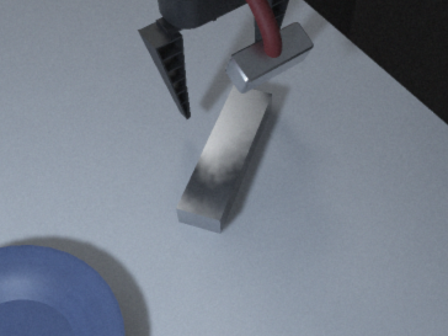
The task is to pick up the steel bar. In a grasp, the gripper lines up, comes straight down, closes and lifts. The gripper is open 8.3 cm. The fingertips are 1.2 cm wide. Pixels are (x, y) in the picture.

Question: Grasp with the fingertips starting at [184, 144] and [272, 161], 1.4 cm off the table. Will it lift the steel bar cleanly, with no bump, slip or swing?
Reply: Yes
